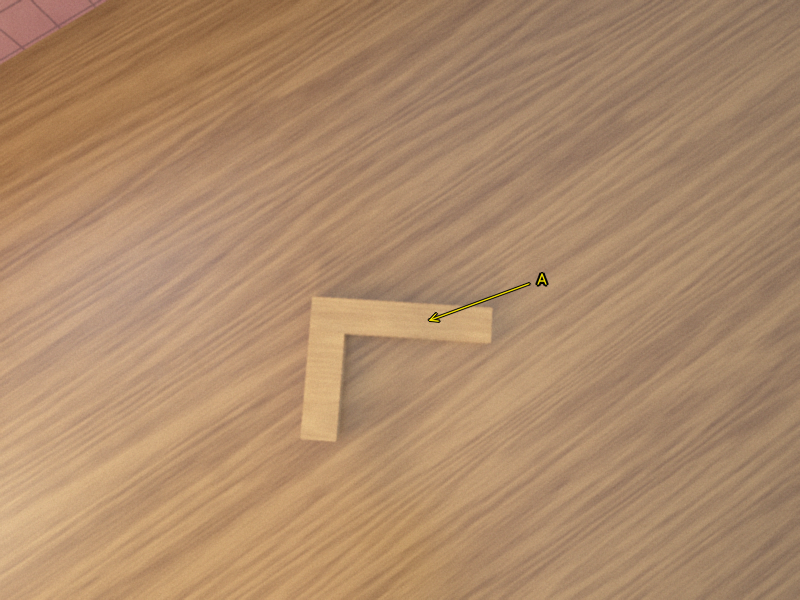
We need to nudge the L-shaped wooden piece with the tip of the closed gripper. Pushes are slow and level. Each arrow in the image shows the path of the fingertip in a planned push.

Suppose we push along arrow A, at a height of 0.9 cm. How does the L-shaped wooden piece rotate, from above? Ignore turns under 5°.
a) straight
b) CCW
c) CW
c
